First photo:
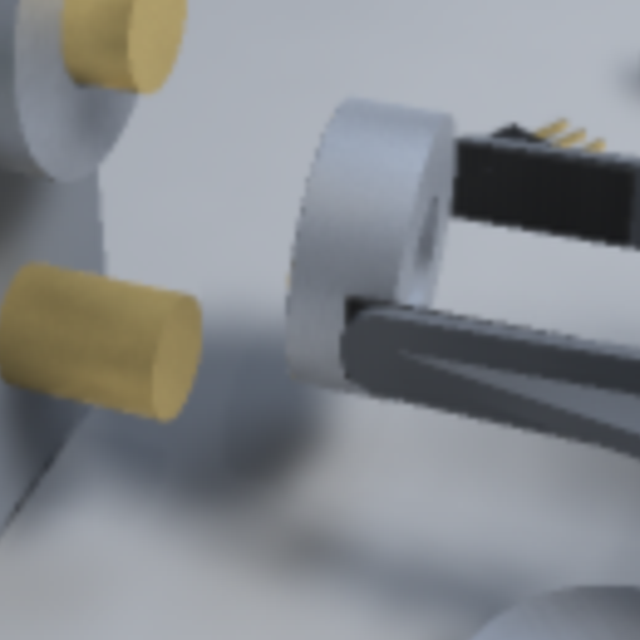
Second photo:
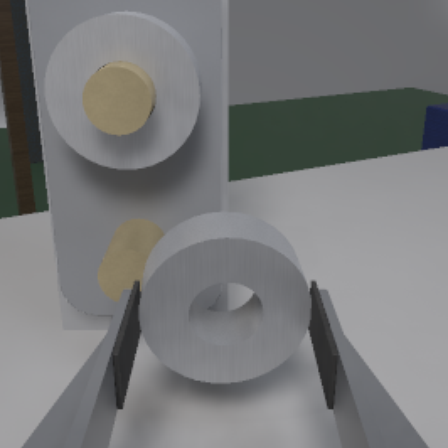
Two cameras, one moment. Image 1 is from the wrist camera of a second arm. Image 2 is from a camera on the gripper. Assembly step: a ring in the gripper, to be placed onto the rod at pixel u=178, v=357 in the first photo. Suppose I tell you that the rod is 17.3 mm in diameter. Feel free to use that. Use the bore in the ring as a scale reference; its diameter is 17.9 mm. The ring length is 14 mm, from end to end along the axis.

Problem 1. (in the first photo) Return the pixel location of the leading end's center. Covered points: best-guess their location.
[324, 239]
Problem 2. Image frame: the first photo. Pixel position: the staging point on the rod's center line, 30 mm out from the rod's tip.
[394, 403]
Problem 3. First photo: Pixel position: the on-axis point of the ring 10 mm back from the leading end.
[393, 252]
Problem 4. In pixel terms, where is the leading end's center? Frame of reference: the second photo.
[222, 282]
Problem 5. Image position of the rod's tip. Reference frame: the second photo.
[128, 277]
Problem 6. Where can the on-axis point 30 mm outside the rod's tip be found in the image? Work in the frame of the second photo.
[108, 338]
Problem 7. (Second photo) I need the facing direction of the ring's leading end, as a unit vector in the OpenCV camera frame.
[-0.06, -0.40, 0.91]
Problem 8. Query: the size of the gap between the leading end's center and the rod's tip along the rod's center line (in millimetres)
12 mm
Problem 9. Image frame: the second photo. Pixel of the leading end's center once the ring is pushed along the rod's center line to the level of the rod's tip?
[222, 262]
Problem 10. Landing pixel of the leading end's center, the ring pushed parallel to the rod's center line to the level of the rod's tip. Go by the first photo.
[247, 224]
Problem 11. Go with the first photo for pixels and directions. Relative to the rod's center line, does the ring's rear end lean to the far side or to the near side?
Far side
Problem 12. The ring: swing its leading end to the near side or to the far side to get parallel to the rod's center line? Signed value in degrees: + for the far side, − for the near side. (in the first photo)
5
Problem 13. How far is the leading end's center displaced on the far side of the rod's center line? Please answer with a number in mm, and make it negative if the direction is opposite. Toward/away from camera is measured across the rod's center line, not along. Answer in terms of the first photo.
18
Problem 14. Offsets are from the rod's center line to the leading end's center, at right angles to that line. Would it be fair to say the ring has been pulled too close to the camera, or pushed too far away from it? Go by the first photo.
pushed
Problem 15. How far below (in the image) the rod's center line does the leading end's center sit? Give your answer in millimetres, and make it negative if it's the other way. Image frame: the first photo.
-20
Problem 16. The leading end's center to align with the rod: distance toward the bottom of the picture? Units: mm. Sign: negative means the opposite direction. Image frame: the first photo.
20
